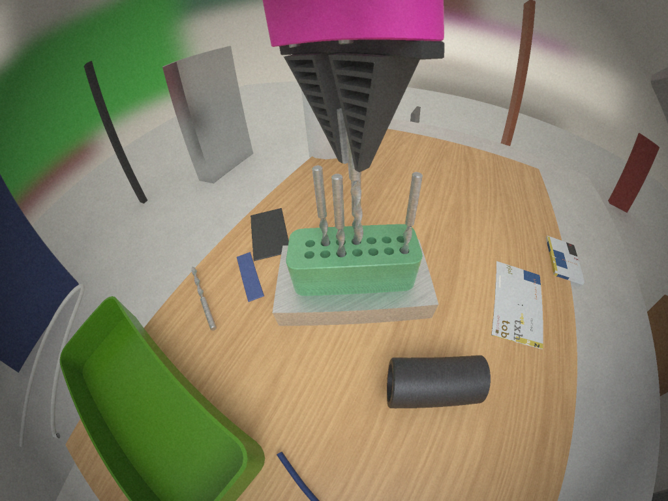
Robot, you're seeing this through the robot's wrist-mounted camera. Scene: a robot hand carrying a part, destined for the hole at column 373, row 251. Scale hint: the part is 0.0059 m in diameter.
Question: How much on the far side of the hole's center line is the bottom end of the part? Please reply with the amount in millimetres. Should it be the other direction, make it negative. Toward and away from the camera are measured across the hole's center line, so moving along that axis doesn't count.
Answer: -4.3
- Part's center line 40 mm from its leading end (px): x=355, y=185
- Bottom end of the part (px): x=358, y=238
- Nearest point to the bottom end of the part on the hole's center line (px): x=374, y=234
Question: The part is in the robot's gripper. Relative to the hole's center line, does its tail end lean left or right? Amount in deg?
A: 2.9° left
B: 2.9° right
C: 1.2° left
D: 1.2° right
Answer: A
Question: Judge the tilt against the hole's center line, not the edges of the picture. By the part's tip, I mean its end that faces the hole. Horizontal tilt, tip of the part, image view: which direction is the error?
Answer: Right
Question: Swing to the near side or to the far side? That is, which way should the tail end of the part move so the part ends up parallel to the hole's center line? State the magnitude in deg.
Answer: Far side, 1.5°
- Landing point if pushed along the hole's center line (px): x=358, y=255
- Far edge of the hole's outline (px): x=373, y=248
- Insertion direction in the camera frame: [0.06, 0.68, 0.73]
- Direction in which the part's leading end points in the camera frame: [0.11, 0.67, 0.74]
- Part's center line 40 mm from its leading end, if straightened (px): x=359, y=184
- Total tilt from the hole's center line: 3.2°
